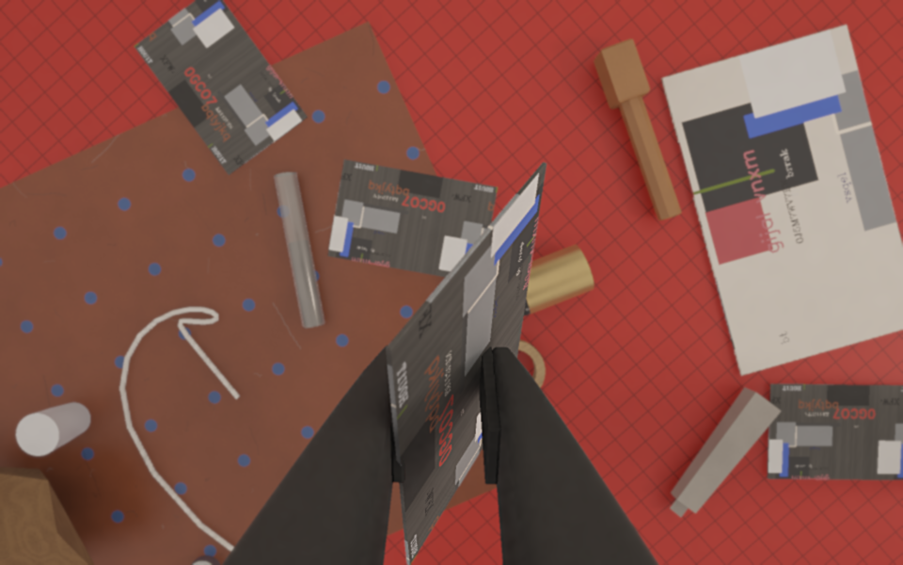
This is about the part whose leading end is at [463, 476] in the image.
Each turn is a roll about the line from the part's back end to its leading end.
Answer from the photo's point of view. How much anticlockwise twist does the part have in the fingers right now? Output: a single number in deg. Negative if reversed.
-30
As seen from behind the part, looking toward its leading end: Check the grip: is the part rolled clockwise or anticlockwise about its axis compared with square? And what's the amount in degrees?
Clockwise, 30°
